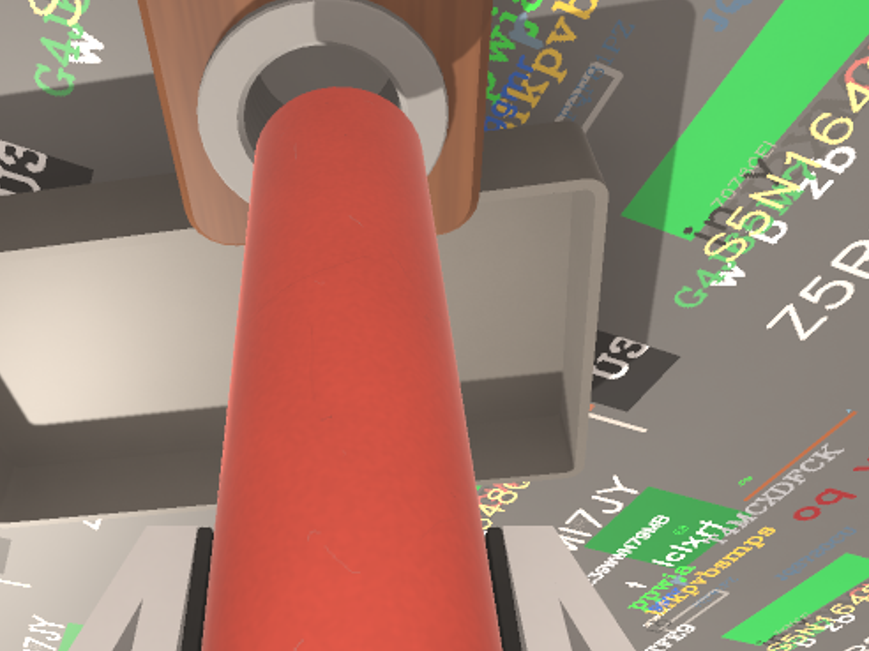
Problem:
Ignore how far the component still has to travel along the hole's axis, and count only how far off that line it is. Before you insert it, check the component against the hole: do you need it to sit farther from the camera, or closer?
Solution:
Farther

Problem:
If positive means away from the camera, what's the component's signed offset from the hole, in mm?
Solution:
-0.7 mm

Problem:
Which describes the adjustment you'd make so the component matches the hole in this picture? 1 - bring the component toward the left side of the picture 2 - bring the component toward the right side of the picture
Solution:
1

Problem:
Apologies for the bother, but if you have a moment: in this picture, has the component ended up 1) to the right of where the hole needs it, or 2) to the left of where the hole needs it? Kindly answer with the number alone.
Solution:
1

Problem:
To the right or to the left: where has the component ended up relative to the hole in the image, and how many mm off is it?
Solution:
To the right, 2.5 mm
